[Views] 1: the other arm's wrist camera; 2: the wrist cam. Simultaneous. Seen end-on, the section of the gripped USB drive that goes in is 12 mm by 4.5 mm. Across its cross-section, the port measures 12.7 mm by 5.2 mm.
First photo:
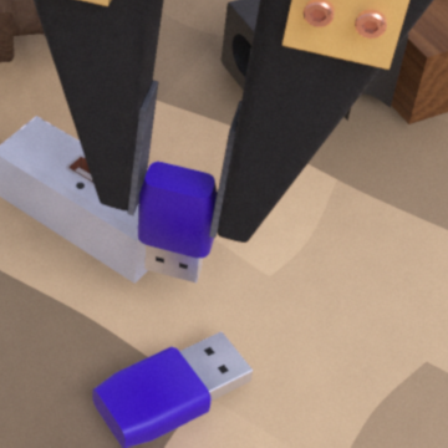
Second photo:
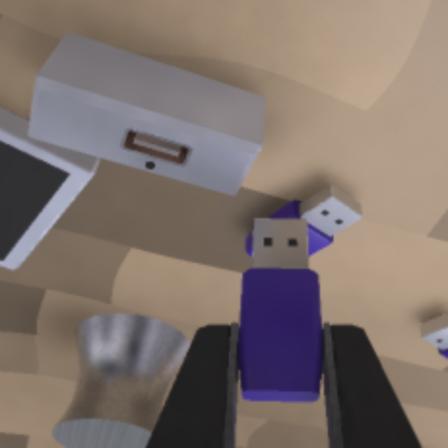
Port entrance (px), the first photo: (94, 173)
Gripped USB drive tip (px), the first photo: (173, 268)
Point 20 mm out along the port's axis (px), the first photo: (95, 114)
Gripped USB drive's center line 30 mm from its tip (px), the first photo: (179, 188)
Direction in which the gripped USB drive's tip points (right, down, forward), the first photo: [0.07, 0.65, 0.76]
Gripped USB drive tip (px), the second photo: (280, 223)
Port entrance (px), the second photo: (156, 147)
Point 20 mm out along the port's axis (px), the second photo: (129, 233)
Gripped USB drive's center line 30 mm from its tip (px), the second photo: (280, 376)
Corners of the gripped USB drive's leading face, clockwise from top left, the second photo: (254, 217), (307, 218), (306, 229), (254, 228)
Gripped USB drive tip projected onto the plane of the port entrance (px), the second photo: (280, 221)
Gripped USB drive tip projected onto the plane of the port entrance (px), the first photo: (173, 269)
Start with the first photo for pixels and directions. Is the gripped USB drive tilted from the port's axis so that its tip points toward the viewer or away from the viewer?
Away
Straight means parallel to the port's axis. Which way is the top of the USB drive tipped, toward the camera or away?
toward
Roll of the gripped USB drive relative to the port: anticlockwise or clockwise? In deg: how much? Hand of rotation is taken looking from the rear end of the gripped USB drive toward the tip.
Anticlockwise, 22°
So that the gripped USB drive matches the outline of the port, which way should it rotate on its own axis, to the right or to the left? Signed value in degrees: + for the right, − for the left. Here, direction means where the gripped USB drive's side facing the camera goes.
-22
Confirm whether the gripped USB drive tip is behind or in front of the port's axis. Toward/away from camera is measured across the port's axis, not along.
In front
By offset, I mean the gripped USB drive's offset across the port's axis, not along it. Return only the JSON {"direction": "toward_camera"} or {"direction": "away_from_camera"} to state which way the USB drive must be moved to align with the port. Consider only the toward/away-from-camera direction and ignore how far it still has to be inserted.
{"direction": "away_from_camera"}
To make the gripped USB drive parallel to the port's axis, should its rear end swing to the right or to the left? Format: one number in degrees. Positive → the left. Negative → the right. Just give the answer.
-1
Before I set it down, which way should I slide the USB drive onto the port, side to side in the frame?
Left
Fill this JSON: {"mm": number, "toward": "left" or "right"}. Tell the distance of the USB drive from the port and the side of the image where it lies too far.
{"mm": 19, "toward": "right"}
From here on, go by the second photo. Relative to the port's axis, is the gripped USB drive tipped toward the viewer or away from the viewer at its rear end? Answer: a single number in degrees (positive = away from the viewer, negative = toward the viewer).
6
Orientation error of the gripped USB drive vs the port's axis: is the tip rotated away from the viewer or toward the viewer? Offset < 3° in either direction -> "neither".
Toward
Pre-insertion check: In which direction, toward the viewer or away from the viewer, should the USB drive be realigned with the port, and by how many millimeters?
Toward the viewer, 19 mm
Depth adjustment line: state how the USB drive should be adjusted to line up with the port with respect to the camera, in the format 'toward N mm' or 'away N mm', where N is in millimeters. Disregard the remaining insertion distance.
toward 19 mm
